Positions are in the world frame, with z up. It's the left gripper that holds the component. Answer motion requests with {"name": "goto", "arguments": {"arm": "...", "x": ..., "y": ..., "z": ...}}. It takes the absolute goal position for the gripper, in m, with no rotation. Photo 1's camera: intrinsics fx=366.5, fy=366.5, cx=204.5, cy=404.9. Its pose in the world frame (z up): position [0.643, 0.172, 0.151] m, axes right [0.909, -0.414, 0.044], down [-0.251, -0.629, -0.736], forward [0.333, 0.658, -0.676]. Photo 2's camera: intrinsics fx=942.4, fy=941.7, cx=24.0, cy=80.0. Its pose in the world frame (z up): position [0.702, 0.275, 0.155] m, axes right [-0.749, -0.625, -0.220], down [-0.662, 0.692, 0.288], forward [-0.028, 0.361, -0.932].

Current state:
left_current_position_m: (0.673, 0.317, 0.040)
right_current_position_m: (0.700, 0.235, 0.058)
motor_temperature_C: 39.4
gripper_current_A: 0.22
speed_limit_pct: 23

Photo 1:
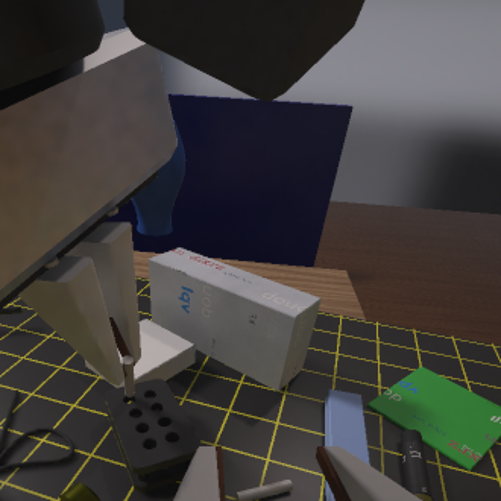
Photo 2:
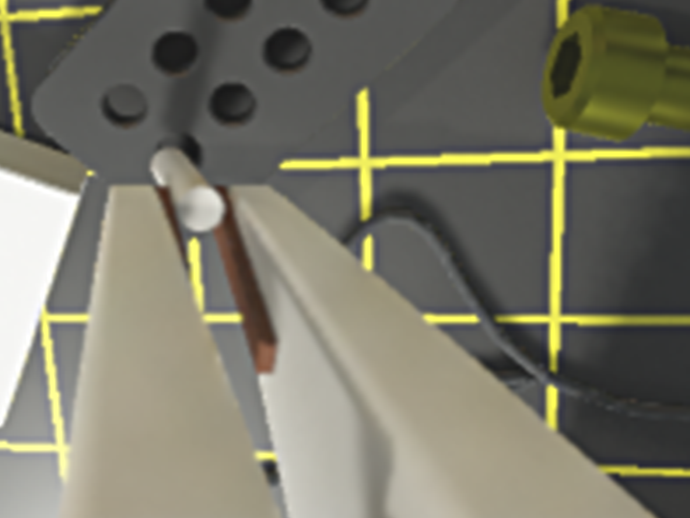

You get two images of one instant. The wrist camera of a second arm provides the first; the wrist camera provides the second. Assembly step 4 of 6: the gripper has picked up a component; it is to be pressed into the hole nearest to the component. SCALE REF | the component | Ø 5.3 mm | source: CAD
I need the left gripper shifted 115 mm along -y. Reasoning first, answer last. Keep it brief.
Now at (0.673, 0.317, 0.040)
Move by (0.000, -0.115, 0.000)
x: 0.673 + 0.000 = 0.673
y: 0.317 - 0.115 = 0.202
z: 0.040 + 0.000 = 0.040
Final answer: {"name": "goto", "arguments": {"arm": "left", "x": 0.673, "y": 0.202, "z": 0.040}}

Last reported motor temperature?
39.4 C

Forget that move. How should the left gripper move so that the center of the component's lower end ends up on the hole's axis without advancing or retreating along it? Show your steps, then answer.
Now at (0.673, 0.317, 0.040)
Move by (-0.001, -0.001, 0.000)
x: 0.673 - 0.001 = 0.672
y: 0.317 - 0.001 = 0.316
z: 0.040 + 0.000 = 0.040
Final answer: {"name": "goto", "arguments": {"arm": "left", "x": 0.672, "y": 0.316, "z": 0.040}}
